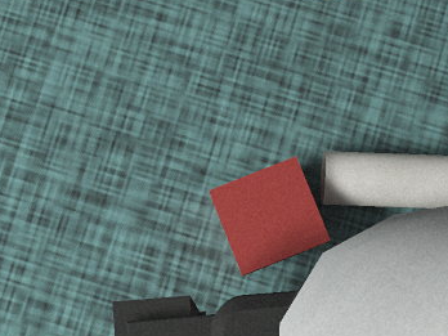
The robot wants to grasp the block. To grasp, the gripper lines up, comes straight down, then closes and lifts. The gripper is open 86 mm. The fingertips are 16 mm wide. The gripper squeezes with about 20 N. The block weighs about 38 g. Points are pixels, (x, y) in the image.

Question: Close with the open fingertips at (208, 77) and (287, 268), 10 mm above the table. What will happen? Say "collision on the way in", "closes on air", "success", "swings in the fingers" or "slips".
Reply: success
